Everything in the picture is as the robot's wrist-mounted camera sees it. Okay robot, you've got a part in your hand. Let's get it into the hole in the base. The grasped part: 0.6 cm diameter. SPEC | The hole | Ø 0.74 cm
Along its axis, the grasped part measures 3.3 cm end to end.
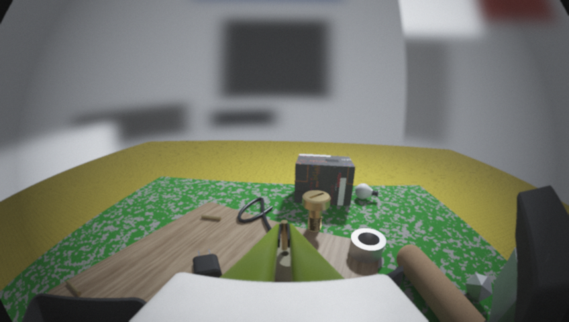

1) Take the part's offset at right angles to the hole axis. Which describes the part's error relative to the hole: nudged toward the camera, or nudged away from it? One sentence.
It's nudged away from the camera.
